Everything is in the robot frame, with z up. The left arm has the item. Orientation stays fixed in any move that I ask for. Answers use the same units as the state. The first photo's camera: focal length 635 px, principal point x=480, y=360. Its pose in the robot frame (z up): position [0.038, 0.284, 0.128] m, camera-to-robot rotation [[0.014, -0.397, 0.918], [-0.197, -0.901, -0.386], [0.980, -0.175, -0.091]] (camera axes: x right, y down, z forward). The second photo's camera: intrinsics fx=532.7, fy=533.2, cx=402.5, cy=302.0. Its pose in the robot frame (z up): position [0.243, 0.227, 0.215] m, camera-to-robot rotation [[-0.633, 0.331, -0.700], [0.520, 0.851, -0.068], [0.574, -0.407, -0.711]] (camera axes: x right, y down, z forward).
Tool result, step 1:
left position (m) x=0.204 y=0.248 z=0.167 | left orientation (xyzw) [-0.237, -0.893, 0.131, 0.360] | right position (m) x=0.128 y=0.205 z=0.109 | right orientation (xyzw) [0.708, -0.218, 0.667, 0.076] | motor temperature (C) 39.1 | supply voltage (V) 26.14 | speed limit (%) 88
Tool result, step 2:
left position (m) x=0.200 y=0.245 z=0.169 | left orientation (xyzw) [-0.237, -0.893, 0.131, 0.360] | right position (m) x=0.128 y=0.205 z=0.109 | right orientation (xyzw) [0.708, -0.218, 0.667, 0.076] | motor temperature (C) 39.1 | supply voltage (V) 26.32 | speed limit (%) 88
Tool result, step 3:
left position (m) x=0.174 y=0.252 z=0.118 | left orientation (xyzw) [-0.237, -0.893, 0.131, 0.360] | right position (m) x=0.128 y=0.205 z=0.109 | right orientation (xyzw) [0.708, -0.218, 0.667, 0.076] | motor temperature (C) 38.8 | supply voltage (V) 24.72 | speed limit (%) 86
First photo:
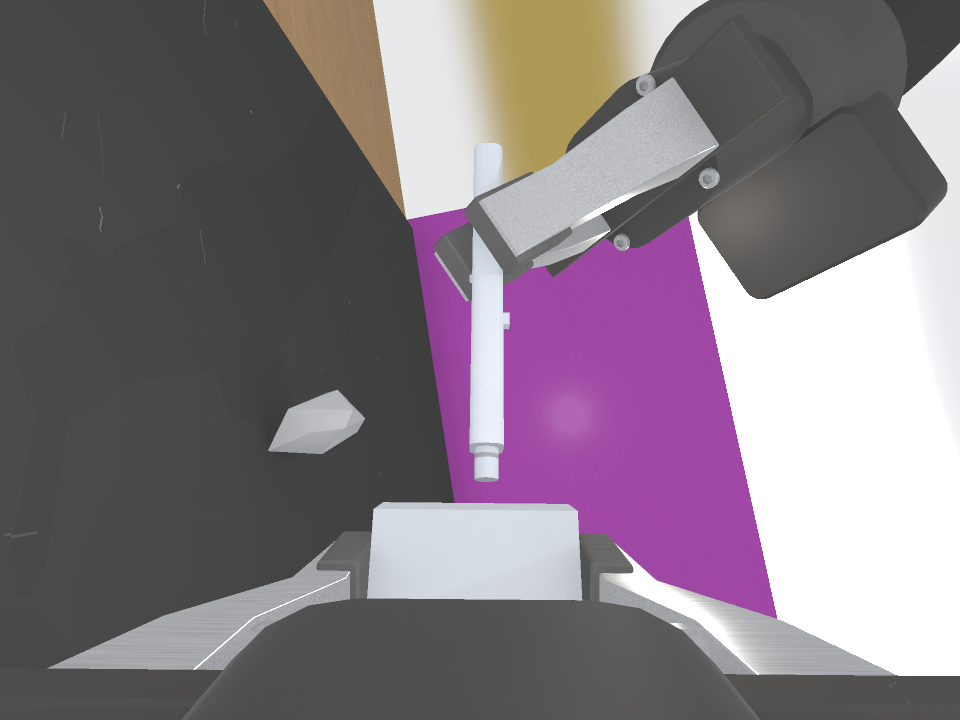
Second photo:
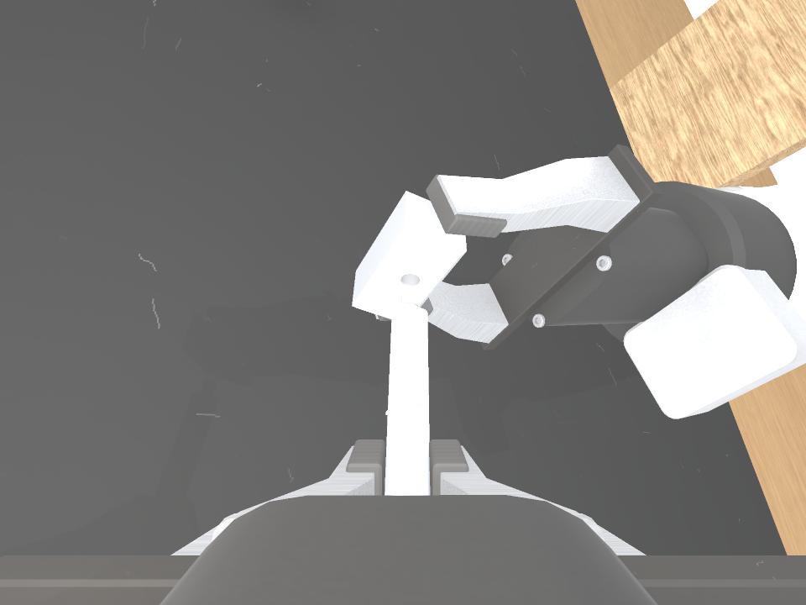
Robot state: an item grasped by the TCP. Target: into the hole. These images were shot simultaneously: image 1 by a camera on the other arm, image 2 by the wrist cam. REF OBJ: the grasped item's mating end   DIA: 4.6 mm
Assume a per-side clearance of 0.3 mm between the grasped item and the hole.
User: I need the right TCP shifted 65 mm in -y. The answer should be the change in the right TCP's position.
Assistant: x=0.000 y=-0.065 z=0.000
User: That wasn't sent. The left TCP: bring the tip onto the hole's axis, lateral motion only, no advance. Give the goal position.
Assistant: x=0.174 y=0.252 z=0.118
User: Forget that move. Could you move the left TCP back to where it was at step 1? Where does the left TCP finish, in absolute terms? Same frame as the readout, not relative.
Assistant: x=0.204 y=0.248 z=0.167
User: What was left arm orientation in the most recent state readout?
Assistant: [-0.237, -0.893, 0.131, 0.360]
